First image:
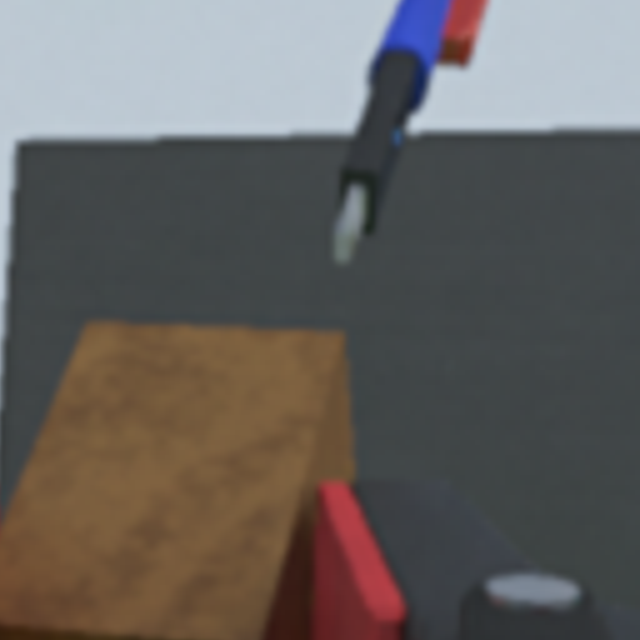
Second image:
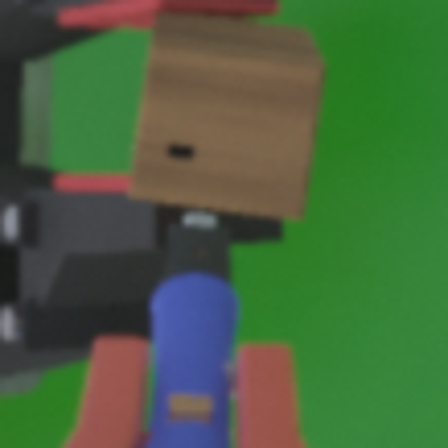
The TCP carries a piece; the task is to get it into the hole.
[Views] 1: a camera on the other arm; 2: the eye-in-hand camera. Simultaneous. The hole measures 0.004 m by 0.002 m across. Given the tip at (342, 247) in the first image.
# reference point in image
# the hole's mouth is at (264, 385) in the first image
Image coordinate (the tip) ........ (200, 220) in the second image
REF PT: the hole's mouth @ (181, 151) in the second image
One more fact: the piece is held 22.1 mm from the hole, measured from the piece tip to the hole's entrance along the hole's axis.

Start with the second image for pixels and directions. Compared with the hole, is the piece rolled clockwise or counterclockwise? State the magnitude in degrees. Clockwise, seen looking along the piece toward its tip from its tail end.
Hard to tell from this view: somewhere between 5 deg clockwise and 30 deg counterclockwise. I'd look again from closer, or from another side.

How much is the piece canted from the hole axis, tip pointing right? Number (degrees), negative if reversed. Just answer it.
2

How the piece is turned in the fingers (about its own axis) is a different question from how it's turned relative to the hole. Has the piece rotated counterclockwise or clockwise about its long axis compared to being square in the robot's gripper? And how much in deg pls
Can't tell exactly from this view: probably between 21 deg clockwise and 14 deg counterclockwise. I'd look again from closer, or from another side.

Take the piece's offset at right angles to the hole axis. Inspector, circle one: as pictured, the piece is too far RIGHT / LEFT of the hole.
Right

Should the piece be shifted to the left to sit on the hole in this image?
Yes

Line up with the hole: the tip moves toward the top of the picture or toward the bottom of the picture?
Up

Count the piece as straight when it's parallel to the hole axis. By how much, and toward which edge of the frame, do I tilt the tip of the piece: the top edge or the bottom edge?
2° toward the bottom edge

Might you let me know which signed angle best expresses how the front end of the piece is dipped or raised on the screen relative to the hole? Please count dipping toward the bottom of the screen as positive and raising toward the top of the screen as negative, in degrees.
-2°
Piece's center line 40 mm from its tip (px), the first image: (423, 7)
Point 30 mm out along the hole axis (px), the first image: (330, 169)
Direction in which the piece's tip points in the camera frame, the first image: [-0.27, 0.75, -0.60]
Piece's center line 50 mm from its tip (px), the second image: (189, 416)
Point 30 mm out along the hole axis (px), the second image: (180, 217)
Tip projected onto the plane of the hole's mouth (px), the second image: (198, 171)
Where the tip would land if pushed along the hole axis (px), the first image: (295, 412)
